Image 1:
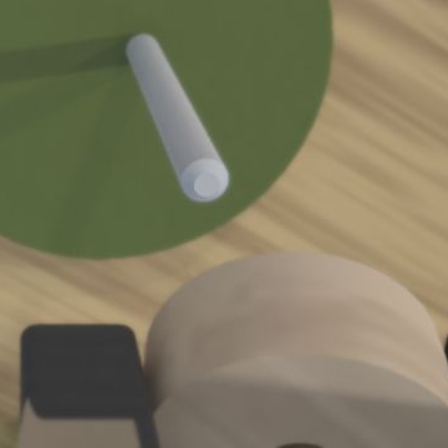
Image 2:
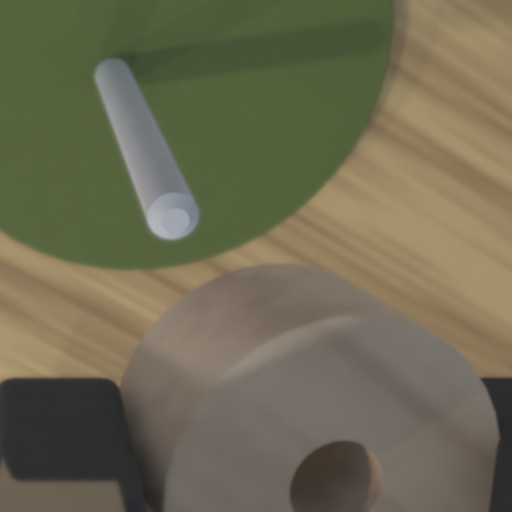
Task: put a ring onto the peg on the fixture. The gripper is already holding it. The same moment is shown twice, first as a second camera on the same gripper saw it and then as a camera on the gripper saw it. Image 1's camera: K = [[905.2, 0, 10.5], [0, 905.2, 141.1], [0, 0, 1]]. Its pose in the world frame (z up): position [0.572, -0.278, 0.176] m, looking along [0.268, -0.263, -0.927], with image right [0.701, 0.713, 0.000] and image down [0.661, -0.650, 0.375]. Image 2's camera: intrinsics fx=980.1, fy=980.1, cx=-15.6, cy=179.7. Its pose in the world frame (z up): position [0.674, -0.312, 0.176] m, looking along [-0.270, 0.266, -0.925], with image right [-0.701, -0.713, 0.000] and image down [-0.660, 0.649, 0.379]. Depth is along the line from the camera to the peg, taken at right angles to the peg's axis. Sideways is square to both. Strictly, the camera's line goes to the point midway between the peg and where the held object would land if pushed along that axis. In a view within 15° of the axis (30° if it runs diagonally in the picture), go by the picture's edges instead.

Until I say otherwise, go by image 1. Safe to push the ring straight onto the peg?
Not yet. Tilt the ring's back end 13° right and 4° to the near side, pivoting on its leading end. Then guide it straight on.

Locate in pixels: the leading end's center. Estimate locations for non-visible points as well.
[287, 361]

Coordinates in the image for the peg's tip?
[207, 184]

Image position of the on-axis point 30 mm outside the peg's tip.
[269, 315]

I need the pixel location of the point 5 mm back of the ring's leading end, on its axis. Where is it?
[292, 404]

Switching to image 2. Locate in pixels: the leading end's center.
[260, 409]

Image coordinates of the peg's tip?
[175, 221]

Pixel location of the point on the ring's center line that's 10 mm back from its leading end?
[321, 471]

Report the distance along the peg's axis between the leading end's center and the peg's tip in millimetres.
37.4 mm

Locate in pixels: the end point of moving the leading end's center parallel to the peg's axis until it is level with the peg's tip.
[177, 220]

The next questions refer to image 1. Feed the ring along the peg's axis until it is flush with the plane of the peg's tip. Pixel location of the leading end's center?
[204, 185]

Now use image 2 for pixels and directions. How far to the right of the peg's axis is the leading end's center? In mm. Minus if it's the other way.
0.3
